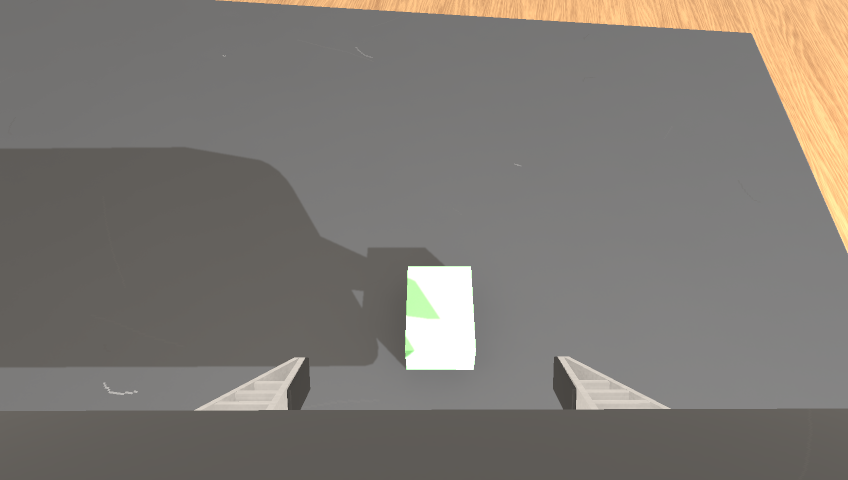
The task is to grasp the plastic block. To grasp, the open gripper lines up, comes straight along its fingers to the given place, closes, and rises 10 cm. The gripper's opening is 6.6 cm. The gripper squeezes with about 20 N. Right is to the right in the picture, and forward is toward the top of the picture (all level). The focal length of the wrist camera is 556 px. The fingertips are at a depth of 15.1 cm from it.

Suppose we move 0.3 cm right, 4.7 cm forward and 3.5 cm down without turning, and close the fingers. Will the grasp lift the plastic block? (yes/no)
yes

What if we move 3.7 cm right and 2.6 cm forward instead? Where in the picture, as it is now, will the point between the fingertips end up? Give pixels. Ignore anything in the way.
[555, 293]
